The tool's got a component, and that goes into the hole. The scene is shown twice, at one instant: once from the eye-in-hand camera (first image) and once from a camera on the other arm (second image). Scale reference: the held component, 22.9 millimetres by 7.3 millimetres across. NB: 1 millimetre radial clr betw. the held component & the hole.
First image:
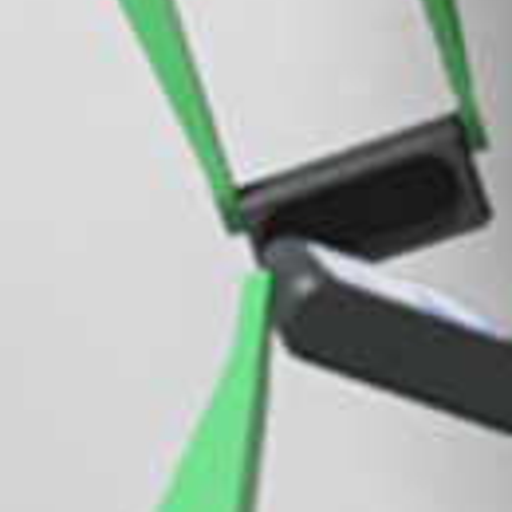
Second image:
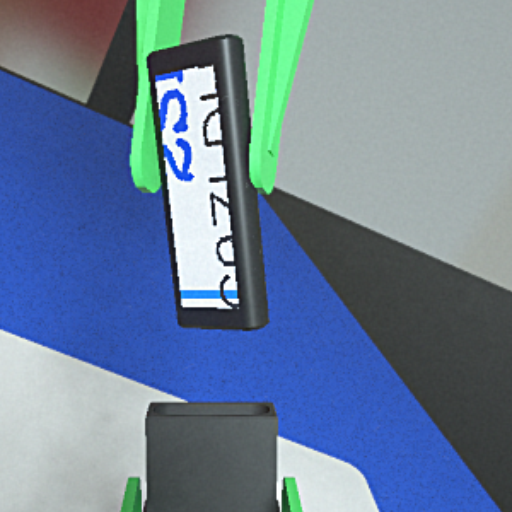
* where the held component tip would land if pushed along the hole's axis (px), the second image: (222, 400)
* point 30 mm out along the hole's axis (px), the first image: (356, 240)
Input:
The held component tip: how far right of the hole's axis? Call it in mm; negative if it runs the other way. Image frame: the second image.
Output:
2.4
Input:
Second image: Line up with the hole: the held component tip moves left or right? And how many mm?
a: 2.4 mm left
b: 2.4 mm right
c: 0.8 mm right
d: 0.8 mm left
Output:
a
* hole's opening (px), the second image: (211, 409)
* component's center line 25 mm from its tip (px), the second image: (210, 210)
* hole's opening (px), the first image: (362, 217)
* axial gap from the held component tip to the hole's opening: 16.6 mm
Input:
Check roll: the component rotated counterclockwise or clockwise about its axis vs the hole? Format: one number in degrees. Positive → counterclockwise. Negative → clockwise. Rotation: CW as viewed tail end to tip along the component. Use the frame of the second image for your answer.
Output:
-39
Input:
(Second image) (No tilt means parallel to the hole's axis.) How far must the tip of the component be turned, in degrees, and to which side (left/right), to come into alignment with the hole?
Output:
6 degrees, left
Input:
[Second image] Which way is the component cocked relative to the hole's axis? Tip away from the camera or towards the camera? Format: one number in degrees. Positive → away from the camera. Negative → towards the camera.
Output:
0
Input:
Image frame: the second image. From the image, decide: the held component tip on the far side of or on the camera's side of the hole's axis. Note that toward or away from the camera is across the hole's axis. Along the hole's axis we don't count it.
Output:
far side
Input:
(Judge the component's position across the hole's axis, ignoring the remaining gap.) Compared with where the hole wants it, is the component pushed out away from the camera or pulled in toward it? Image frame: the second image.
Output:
Pushed out
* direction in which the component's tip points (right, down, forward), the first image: [-0.09, 0.07, 0.99]
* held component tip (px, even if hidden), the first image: (359, 297)
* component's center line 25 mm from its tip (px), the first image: (380, 318)
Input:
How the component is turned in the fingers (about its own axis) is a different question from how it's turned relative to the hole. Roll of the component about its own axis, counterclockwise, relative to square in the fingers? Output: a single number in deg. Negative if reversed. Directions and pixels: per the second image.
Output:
-20
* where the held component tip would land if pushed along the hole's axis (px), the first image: (361, 279)
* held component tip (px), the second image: (222, 326)
